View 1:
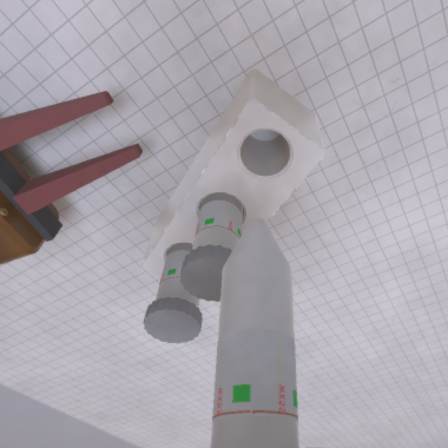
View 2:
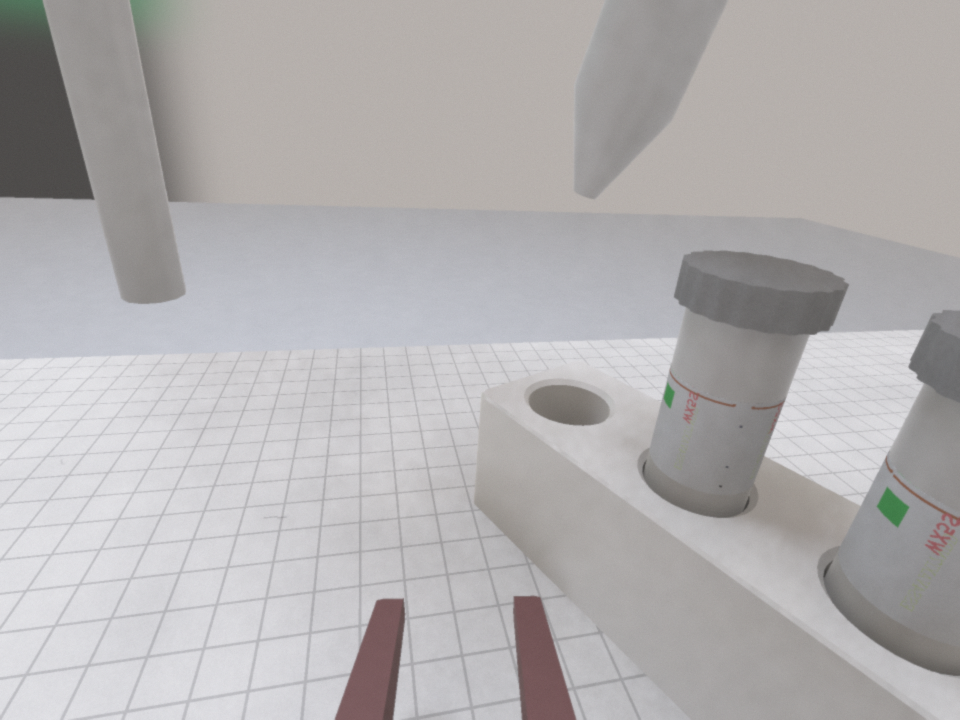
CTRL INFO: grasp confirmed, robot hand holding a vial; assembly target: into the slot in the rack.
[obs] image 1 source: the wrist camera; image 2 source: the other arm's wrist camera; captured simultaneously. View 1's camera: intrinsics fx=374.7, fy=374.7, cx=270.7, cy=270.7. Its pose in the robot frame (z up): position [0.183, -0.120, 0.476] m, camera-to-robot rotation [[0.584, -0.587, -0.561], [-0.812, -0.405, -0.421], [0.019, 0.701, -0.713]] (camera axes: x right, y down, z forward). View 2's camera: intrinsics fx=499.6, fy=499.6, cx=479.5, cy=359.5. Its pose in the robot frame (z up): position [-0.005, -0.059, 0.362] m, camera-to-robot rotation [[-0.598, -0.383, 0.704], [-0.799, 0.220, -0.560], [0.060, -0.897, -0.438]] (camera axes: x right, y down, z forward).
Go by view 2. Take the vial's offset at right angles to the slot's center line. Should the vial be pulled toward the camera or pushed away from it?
pushed
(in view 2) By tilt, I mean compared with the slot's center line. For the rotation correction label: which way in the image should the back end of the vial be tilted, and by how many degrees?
Left, 15.0°
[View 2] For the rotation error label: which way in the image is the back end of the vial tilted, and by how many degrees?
Right, 15.0°
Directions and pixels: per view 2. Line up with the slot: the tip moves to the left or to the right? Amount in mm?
Right, 5 mm
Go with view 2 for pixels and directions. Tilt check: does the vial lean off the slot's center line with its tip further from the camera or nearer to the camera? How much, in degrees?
Further, 1.9 degrees
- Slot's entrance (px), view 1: [265, 155]
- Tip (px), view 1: [257, 222]
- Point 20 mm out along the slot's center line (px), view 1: [265, 172]
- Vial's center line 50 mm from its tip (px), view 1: [256, 329]
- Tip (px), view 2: [584, 194]
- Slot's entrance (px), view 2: [569, 400]
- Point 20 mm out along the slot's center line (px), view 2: [577, 350]
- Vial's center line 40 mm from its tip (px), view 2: [648, 41]
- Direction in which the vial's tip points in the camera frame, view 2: [-0.30, 0.81, 0.50]
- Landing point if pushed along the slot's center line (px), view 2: [554, 402]
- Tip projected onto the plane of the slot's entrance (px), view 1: [258, 147]
